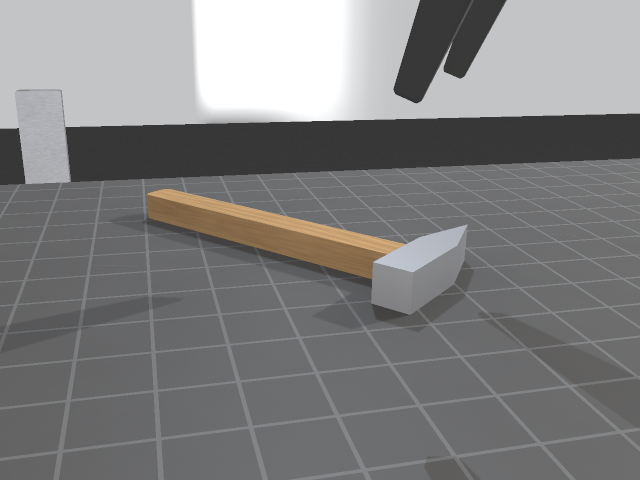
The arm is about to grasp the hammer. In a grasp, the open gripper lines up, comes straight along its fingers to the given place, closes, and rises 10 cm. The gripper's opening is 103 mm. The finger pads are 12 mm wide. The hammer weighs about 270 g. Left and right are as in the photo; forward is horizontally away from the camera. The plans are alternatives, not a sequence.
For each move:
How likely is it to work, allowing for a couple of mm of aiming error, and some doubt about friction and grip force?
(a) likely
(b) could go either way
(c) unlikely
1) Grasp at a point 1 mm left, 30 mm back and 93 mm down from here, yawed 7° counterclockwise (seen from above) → c
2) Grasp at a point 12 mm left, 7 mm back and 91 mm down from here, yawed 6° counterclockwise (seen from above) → b
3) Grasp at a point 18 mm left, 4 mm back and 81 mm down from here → c
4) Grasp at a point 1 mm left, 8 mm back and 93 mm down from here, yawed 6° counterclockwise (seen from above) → a
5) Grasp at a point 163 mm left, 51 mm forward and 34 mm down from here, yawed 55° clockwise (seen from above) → c
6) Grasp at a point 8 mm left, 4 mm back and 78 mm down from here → c
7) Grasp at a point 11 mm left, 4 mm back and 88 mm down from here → a
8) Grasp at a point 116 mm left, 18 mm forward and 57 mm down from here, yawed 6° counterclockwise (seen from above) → c
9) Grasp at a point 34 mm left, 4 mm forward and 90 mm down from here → a
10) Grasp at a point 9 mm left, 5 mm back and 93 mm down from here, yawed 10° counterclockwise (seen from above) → a
